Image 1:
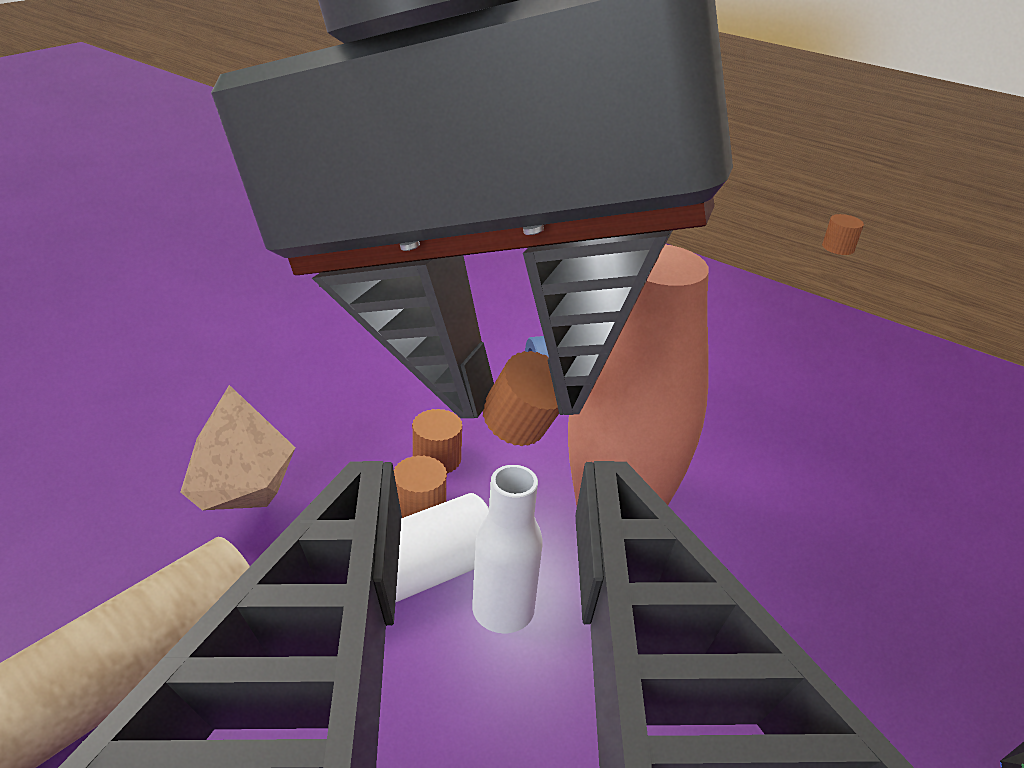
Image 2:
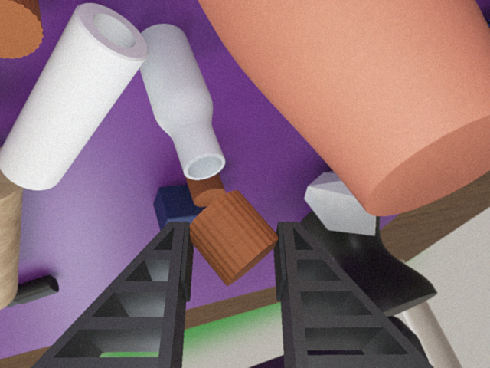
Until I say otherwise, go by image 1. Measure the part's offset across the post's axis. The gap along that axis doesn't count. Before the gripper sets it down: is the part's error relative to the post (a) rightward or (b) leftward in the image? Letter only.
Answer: b
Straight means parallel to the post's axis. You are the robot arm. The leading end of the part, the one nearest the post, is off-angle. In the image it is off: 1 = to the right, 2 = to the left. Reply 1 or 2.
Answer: 2
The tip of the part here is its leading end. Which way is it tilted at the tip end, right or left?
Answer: left
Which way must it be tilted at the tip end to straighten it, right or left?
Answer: right
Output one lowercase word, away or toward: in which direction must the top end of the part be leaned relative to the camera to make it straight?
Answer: away
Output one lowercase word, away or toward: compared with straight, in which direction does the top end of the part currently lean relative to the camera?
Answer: toward
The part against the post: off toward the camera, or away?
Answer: away
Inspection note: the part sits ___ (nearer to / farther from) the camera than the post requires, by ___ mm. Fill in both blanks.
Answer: Farther from, 6.1 mm
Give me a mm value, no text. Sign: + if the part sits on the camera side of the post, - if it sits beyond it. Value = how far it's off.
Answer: -6.1
